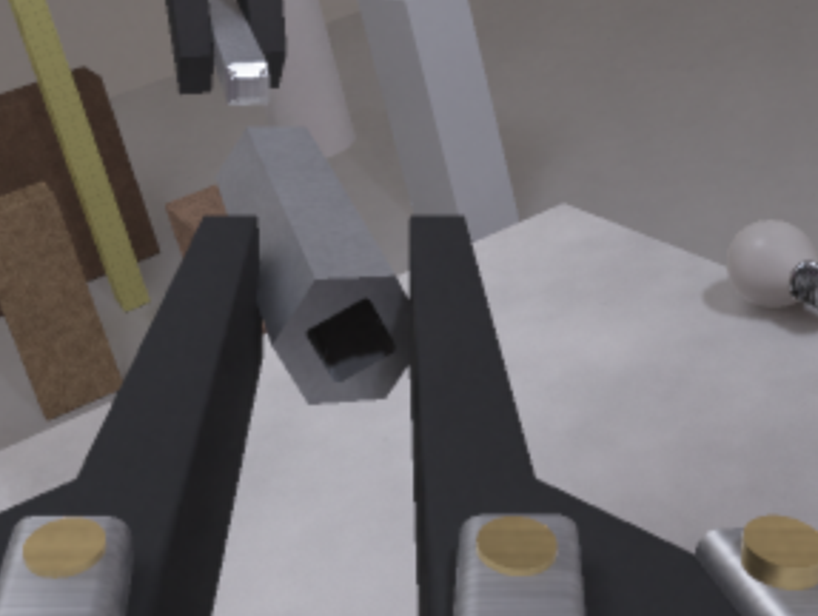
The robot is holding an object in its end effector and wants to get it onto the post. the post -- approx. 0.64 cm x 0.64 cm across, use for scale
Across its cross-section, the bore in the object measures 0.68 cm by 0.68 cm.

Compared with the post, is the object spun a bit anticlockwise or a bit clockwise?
anticlockwise
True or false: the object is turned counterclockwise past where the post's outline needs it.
True
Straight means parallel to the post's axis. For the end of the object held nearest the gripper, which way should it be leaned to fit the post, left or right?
left
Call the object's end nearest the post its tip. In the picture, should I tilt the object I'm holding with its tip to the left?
No
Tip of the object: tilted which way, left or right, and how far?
2° to the left
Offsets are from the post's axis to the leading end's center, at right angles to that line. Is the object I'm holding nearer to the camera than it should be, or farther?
It's farther than it should be.
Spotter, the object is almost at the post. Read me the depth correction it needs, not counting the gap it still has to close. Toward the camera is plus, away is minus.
+3.3 mm
